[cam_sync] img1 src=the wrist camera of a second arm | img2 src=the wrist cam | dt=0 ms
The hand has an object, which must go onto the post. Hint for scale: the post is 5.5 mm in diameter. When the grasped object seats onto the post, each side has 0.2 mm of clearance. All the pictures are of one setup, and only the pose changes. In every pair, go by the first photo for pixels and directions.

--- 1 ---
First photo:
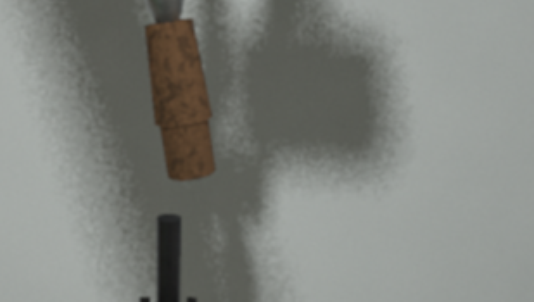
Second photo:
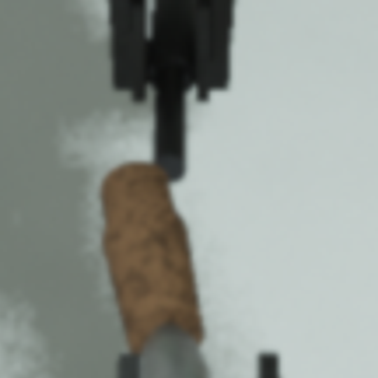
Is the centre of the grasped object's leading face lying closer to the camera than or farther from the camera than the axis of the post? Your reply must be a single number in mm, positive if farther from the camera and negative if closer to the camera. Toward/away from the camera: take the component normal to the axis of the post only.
-4.9
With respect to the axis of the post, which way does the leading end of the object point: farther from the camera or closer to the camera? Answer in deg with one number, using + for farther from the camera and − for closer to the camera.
0
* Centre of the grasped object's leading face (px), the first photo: (191, 173)
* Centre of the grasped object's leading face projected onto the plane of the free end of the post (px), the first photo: (190, 225)
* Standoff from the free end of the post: 11.5 mm

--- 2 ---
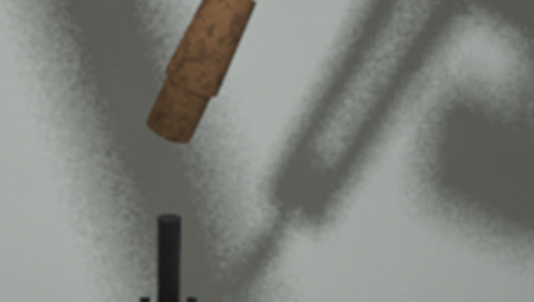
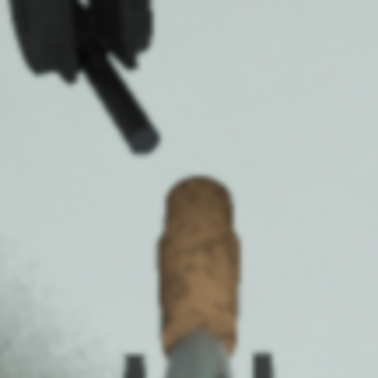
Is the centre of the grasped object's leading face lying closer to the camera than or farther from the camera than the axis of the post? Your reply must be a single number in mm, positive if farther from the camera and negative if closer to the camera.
-3.2
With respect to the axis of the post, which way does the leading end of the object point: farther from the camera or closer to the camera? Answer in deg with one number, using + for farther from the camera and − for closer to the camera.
8
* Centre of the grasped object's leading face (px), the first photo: (167, 132)
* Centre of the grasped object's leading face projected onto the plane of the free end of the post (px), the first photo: (166, 222)
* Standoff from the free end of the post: 20.0 mm

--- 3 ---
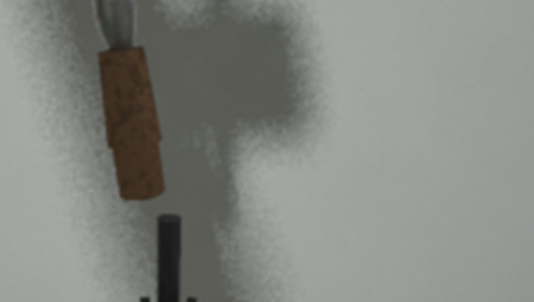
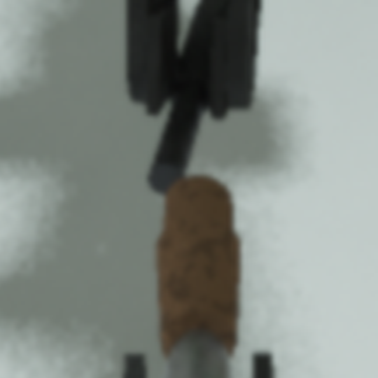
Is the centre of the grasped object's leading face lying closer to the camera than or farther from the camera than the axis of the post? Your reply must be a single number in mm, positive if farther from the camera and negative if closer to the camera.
0.3
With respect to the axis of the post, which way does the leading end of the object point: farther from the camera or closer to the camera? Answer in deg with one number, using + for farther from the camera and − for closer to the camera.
0
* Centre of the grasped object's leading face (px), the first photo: (142, 194)
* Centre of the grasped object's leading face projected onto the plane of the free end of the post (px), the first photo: (142, 217)
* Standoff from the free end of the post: 5.4 mm

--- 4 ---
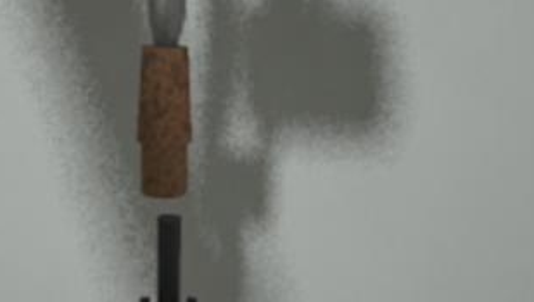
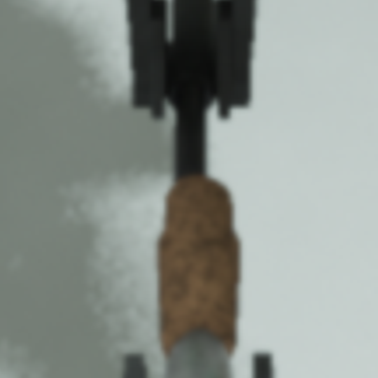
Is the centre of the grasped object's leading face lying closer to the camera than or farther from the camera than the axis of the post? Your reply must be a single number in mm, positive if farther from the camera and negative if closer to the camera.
0.0
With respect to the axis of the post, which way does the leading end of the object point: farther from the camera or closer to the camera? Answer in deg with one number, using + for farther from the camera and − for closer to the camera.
0
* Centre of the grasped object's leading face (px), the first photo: (163, 192)
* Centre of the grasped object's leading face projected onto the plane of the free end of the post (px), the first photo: (163, 217)
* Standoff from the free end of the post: 5.8 mm

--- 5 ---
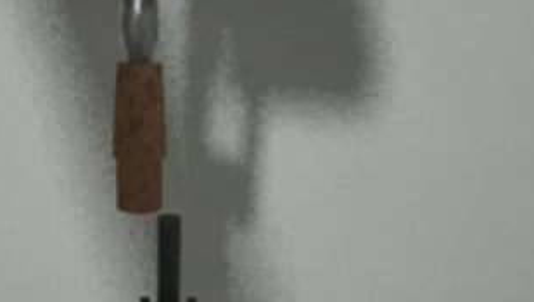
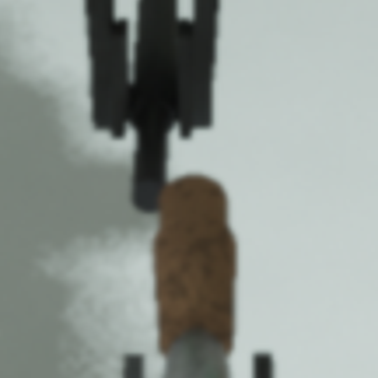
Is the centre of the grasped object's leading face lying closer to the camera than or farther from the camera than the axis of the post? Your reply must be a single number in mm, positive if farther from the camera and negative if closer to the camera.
-0.3
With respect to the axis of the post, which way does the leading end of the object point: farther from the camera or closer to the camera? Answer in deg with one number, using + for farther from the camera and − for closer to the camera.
-4
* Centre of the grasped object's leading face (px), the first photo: (139, 208)
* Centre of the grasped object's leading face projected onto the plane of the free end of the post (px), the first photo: (139, 218)
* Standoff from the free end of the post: 2.3 mm
